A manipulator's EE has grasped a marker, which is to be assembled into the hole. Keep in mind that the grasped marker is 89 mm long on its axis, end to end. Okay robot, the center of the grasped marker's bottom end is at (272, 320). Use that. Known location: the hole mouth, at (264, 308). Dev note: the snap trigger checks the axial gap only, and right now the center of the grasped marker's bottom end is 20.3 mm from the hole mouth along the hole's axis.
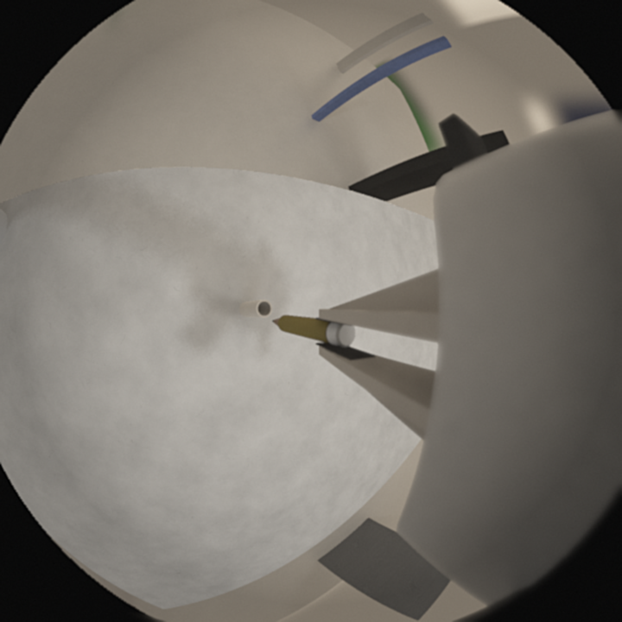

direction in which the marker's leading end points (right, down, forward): [-0.55, 0.00, 0.84]

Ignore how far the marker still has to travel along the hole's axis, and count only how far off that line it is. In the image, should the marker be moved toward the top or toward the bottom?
Top

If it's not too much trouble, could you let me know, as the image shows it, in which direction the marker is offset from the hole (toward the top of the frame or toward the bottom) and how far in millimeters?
Toward the bottom of the frame, 10.2 mm
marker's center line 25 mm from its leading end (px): (286, 323)

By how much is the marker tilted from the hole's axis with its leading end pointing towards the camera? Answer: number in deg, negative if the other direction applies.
-7

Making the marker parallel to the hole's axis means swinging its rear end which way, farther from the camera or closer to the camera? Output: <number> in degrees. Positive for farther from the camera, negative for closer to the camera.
7

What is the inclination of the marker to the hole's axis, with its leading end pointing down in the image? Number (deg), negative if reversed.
-2

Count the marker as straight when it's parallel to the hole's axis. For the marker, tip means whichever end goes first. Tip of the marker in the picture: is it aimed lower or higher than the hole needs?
higher
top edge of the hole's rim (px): (264, 301)
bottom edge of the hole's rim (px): (264, 315)

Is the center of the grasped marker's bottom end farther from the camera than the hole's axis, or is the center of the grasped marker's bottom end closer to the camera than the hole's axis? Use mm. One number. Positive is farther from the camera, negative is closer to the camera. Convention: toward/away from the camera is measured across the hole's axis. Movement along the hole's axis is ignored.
-2.7
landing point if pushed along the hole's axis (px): (261, 320)
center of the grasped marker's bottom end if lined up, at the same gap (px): (275, 308)
